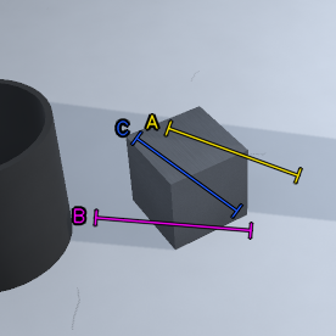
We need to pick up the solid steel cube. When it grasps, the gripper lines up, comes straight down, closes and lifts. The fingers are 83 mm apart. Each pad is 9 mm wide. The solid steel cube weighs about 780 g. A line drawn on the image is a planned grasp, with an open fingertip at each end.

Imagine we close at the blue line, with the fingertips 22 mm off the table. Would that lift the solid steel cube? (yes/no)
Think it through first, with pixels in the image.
Open fingertips: (136, 138) and (236, 210)
Way in: clear.
The fingers overlap it by 24 mm from their tips.
Width at the pads: 47 mm
Once gripped, the pads press on it about 5° from head-on.
Weight: about 780 g
Center of mass: (187, 176), 2 mm horizontally from the middle of where it's gripped
The pads can hold that.
Answer: yes
